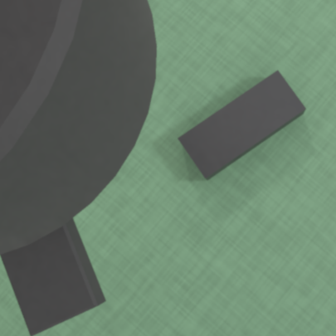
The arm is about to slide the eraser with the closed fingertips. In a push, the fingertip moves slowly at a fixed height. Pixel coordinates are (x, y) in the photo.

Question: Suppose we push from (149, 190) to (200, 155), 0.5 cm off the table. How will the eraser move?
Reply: It slides along with almost no turn.

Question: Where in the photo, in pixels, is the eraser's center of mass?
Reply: (242, 125)

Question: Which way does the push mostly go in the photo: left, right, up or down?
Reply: right
